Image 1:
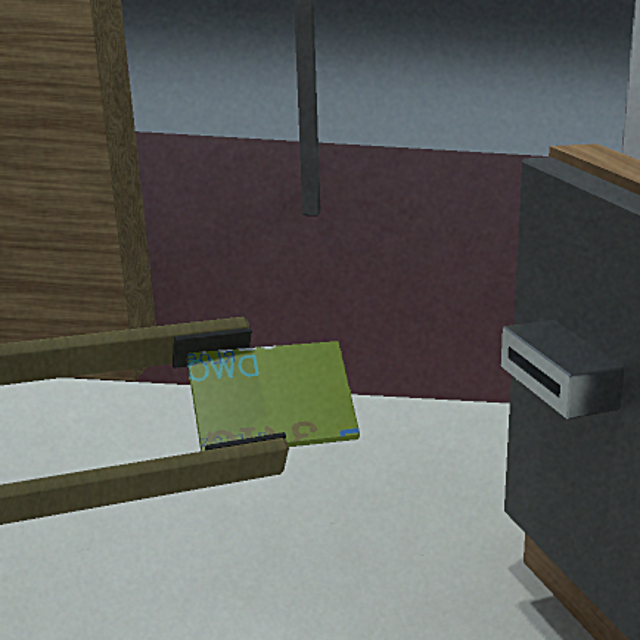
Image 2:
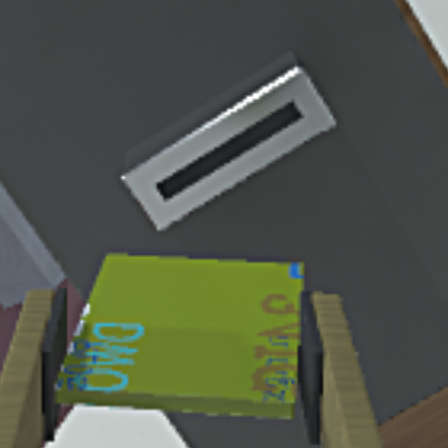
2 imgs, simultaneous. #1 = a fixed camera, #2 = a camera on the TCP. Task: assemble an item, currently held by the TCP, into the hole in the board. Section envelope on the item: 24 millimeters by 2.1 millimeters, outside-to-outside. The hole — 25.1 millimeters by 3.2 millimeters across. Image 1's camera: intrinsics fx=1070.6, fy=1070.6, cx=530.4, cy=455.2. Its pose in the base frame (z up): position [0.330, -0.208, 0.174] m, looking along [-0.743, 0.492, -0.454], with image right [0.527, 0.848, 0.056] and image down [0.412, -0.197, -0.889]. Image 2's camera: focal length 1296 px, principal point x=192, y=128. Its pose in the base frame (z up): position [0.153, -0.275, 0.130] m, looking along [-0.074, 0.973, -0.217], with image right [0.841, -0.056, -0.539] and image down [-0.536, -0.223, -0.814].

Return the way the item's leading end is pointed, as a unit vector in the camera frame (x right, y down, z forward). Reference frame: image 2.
[0.11, -0.32, 0.94]
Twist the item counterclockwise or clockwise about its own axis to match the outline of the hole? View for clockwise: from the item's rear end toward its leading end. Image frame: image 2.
counterclockwise
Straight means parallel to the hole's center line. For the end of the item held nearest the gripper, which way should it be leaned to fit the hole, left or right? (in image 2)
right
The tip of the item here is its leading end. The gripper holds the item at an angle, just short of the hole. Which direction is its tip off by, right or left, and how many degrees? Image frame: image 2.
Right, 6.4 degrees
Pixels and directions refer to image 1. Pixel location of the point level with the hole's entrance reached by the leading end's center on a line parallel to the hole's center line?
x=523, y=363
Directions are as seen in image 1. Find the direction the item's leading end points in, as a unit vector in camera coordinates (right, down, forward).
[0.93, -0.12, 0.34]
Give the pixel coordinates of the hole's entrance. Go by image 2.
x=228, y=151
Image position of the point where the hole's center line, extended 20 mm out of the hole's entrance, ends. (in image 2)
x=232, y=191
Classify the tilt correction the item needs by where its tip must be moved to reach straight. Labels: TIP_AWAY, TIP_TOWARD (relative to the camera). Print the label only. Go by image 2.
TIP_AWAY
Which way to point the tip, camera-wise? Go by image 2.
Away from the camera.
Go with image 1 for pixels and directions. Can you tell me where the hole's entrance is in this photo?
x=533, y=371
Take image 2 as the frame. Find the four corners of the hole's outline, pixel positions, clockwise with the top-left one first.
x=154, y=185, x=292, y=100, x=303, y=117, x=165, y=201
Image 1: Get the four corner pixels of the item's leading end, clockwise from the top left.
x=338, y=340, x=360, y=434, x=359, y=439, x=338, y=346
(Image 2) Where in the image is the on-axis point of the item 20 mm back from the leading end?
x=186, y=345
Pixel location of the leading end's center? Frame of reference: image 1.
x=348, y=389
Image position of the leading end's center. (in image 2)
x=204, y=266
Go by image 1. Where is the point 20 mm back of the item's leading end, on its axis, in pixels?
x=253, y=398
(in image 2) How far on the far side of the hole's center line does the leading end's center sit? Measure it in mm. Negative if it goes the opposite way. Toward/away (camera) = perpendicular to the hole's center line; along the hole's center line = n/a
2.2
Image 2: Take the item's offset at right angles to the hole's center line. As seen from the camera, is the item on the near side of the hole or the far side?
far
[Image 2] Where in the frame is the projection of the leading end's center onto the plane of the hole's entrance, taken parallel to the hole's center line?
x=201, y=167
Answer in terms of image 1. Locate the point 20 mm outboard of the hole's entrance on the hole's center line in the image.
x=453, y=383
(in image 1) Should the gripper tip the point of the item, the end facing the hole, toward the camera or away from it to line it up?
Away from it
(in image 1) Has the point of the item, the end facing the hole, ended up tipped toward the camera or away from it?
Toward the camera
